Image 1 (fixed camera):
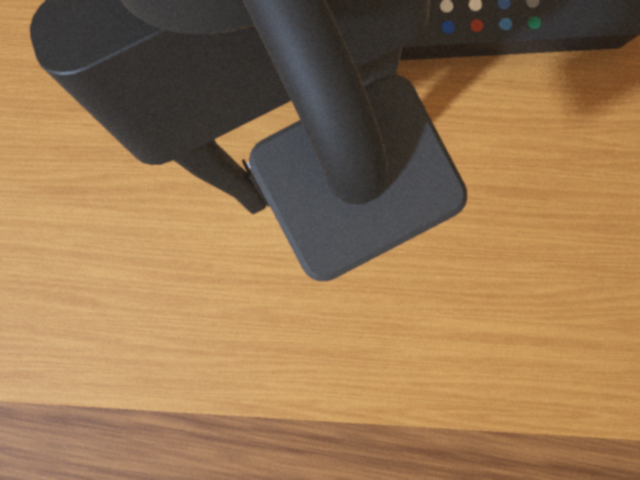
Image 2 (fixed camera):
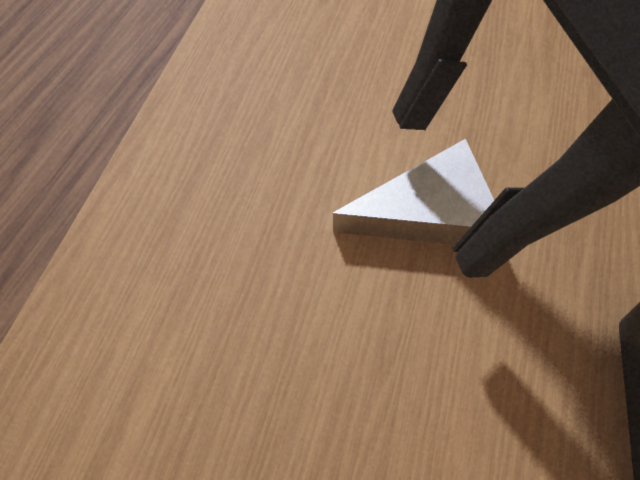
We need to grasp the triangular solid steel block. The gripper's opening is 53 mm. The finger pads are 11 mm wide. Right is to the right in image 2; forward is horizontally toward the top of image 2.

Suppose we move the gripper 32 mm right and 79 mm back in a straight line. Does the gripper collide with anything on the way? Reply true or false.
false
